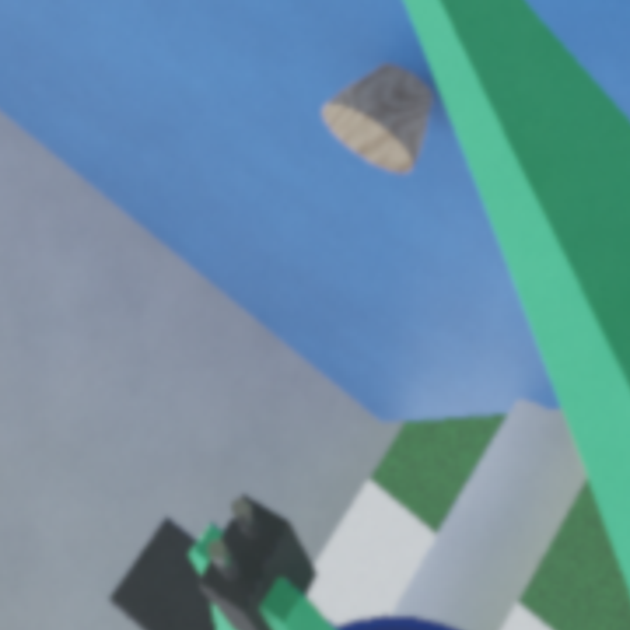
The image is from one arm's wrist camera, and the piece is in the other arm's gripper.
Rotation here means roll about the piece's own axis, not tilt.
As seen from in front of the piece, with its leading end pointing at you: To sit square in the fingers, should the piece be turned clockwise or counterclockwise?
Clockwise
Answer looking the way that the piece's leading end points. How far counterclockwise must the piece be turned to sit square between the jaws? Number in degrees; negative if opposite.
7
